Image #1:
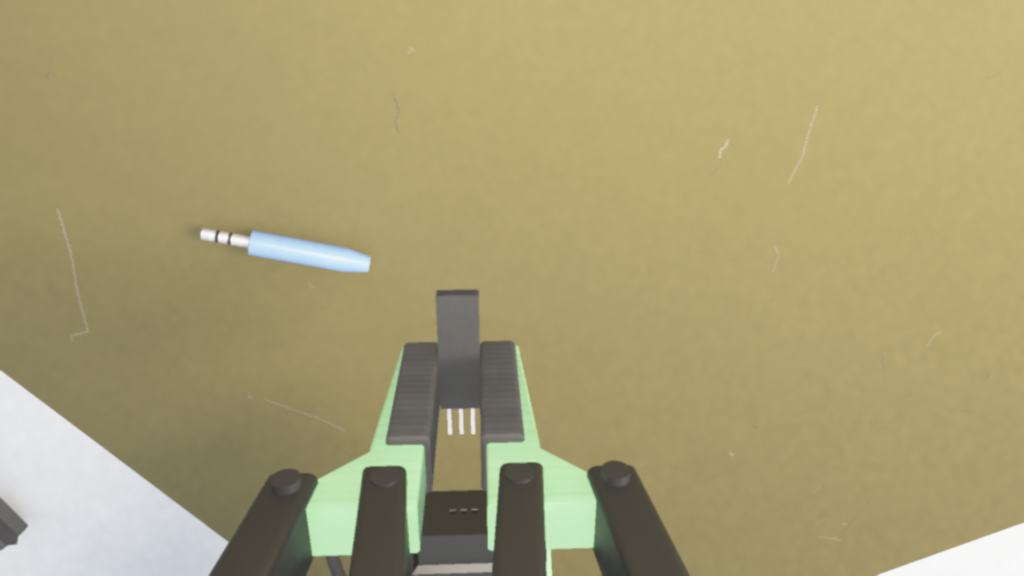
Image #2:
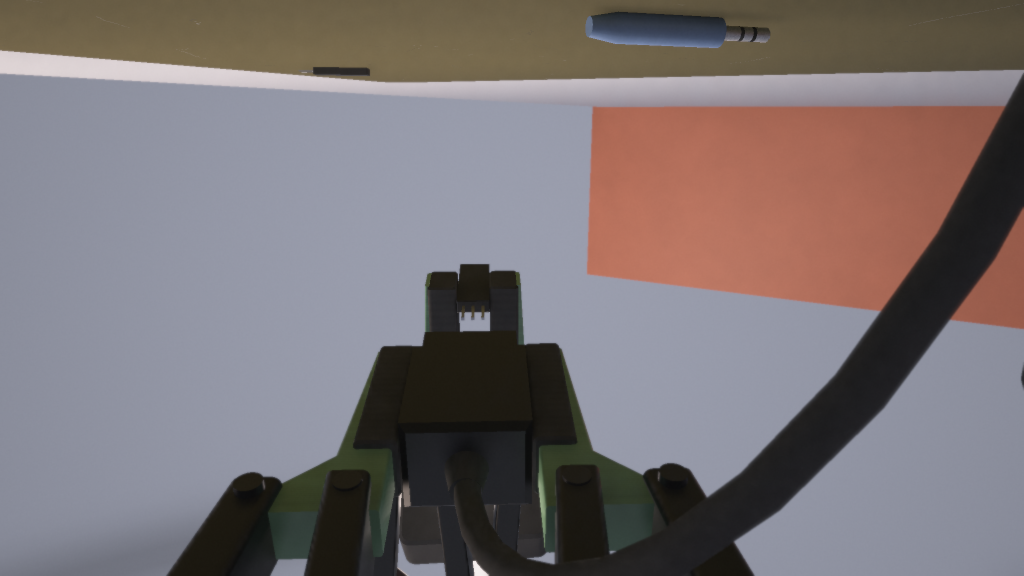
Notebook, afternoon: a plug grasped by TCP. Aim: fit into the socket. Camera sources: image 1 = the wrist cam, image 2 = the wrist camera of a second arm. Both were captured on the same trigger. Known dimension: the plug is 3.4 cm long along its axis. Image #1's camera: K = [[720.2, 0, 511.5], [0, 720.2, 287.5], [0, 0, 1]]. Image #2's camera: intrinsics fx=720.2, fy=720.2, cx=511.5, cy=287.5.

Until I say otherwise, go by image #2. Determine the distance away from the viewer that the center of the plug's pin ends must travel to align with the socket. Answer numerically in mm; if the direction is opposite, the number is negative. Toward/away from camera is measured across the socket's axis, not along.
0.2
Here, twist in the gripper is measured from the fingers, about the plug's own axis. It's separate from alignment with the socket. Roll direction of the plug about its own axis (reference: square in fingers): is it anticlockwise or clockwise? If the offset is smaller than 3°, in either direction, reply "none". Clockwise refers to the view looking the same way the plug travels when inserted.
none
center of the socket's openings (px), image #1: [463, 511]
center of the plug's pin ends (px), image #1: [461, 433]
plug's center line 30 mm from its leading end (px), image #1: [457, 309]
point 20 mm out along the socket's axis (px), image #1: [461, 439]
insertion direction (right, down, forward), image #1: [0.00, 0.92, 0.40]
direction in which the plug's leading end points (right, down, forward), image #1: [0.00, 0.92, 0.40]
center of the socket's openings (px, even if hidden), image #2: [471, 361]
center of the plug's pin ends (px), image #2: [472, 318]
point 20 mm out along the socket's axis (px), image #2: [473, 322]
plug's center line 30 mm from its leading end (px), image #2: [474, 274]
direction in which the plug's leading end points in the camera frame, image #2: [0.03, 0.40, -0.92]
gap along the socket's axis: 21.7 mm
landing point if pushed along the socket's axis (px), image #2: [470, 360]
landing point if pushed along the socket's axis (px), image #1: [464, 511]
